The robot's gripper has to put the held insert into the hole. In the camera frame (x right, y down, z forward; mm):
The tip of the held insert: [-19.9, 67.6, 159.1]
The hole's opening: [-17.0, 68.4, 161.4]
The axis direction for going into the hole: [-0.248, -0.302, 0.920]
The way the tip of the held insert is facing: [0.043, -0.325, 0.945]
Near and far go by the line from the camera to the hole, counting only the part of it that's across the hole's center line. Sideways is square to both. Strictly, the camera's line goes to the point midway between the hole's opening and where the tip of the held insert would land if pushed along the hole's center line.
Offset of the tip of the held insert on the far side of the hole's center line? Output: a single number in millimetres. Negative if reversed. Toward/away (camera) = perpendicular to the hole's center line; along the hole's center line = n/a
-1.9
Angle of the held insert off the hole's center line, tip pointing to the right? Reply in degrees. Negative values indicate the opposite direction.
16.8
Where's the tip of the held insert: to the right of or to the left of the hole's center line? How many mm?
3.1 mm left
